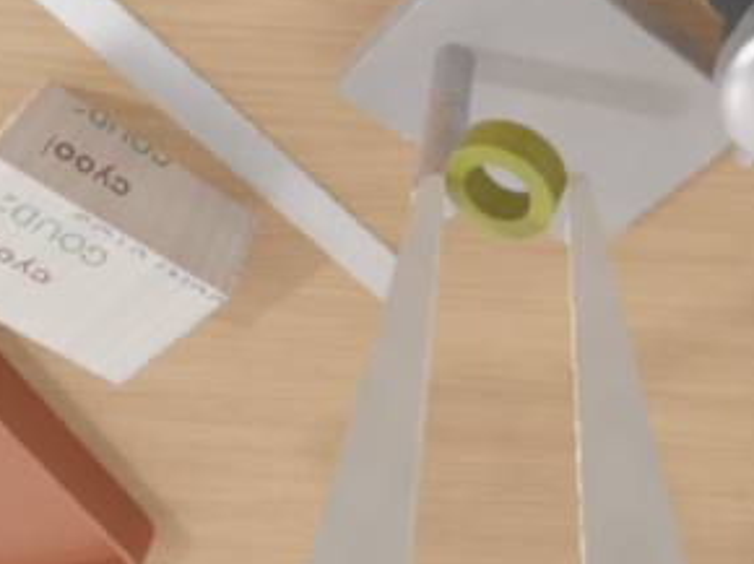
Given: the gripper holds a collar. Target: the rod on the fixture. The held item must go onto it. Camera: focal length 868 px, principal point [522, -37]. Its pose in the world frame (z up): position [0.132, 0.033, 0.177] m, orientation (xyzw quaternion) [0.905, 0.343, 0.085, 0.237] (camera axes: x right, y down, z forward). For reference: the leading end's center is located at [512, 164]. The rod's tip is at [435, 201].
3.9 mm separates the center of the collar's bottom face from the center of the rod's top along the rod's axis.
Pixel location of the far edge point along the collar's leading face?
[508, 205]
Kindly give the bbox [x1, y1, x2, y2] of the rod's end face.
[410, 182, 460, 219]
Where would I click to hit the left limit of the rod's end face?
[410, 199]
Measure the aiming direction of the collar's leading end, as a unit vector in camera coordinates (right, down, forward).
[0.35, -0.47, 0.81]
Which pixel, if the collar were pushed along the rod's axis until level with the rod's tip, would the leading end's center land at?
[513, 149]
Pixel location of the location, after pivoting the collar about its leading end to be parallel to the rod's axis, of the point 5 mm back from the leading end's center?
[512, 185]
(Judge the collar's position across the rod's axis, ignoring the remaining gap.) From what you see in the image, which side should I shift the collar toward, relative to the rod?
The left
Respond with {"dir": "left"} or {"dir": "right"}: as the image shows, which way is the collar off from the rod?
{"dir": "right"}
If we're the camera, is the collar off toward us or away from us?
toward us
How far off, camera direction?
14 mm too close to the camera.
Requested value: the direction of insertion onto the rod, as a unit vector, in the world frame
[0.00, 0.00, -1.00]
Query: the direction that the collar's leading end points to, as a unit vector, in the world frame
[0.25, 0.23, -0.94]
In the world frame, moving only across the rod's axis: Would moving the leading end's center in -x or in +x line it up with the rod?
-x
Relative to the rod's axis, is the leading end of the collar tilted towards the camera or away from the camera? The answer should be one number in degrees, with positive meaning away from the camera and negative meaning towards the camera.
-3
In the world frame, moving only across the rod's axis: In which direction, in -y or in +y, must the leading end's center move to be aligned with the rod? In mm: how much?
19 mm -y
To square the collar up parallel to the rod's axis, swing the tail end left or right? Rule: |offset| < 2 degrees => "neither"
right
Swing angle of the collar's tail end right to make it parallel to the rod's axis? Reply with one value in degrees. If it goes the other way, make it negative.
+20
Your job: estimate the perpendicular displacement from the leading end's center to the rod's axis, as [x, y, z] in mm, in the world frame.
[-2.4, -18.9, 0.0]
